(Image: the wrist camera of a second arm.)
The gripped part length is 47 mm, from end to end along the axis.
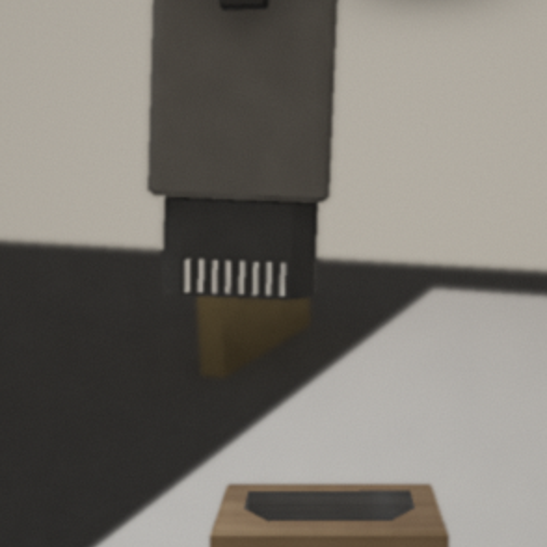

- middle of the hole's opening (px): (329, 505)
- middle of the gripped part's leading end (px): (238, 293)
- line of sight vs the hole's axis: 69.9°
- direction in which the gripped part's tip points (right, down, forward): [-0.04, 1.00, 0.07]
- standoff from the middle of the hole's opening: 21 mm
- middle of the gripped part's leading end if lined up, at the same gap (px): (329, 304)
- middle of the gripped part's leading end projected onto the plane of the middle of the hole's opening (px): (240, 476)
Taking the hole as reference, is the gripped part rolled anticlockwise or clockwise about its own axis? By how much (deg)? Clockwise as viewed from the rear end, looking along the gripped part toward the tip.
clockwise, 0.5°
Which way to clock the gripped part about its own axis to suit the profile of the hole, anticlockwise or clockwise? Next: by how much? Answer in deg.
anticlockwise, 0.5°
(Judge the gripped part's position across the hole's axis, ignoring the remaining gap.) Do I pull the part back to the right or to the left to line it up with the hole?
right
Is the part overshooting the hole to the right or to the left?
left
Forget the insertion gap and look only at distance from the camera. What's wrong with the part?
Too far from the camera.
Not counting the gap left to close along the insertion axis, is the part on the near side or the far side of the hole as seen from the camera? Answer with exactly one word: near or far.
far
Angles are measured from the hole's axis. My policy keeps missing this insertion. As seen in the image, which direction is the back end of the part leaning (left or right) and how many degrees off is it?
Right, 2.4 degrees
